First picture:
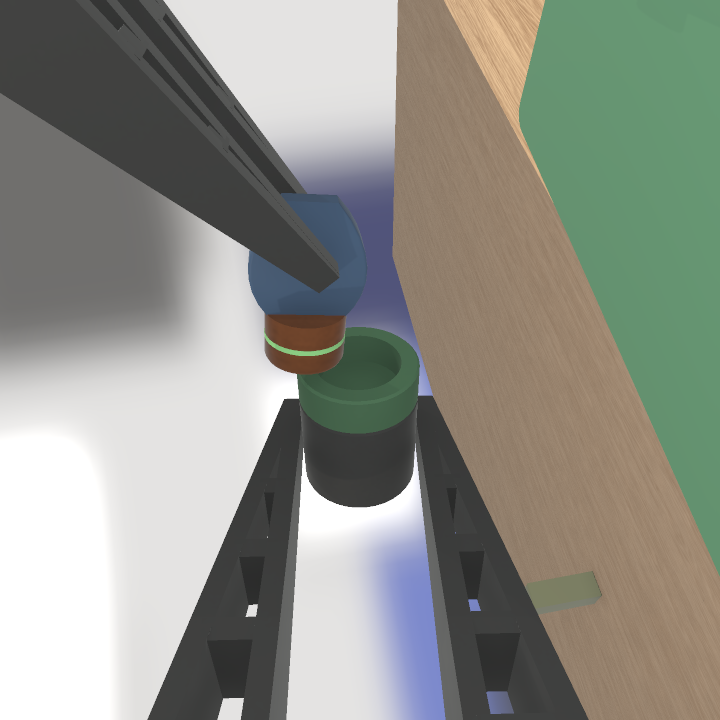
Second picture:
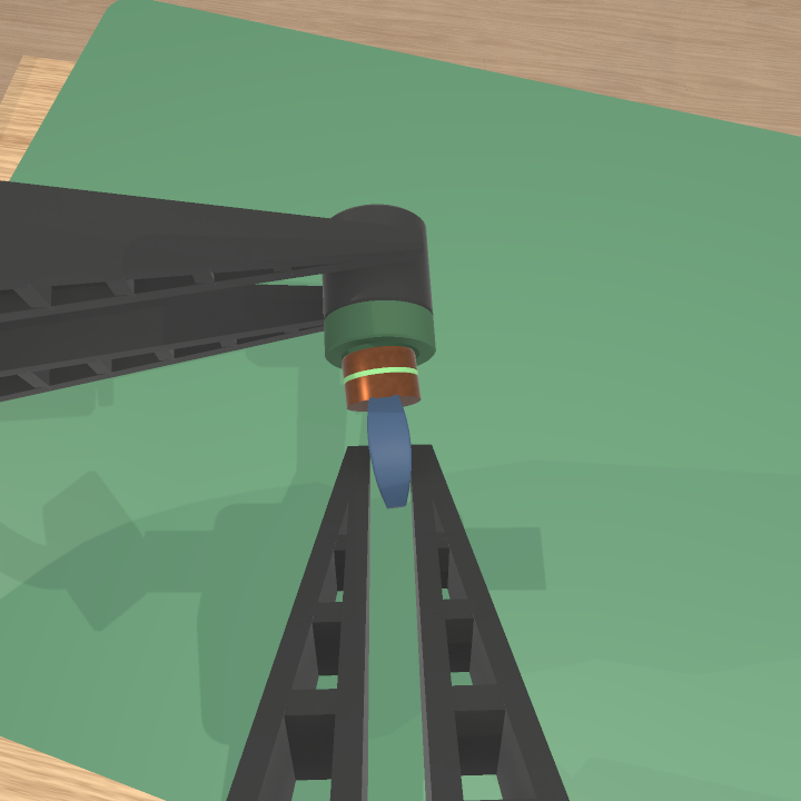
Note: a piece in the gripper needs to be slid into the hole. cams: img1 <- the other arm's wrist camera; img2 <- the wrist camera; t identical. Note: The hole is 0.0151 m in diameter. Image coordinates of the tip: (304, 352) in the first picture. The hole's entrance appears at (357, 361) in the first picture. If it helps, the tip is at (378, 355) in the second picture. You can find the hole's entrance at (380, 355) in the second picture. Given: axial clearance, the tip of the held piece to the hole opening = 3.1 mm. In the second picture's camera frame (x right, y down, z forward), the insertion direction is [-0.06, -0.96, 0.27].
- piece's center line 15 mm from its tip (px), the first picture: (307, 272)
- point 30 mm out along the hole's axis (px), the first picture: (355, 198)
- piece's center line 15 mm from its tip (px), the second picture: (388, 438)
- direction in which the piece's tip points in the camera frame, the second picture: [-0.12, -0.98, 0.17]
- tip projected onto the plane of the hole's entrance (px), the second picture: (377, 339)
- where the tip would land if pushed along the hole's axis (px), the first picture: (305, 367)

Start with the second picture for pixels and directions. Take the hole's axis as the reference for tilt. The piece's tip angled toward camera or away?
toward

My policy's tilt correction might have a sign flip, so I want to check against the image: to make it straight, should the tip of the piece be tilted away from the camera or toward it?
The tip should be tilted away from the camera.

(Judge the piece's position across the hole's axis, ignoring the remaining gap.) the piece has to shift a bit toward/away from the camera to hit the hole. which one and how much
away, 9.1 mm

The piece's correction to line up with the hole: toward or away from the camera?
Away

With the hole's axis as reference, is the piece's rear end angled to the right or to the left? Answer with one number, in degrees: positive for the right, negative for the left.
+4

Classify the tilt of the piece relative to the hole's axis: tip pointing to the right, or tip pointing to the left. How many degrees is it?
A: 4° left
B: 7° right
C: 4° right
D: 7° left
A

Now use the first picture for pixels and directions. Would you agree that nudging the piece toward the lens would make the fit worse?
Yes

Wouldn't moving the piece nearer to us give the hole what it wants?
No

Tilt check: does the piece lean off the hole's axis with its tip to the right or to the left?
left

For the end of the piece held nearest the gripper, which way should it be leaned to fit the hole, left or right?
left
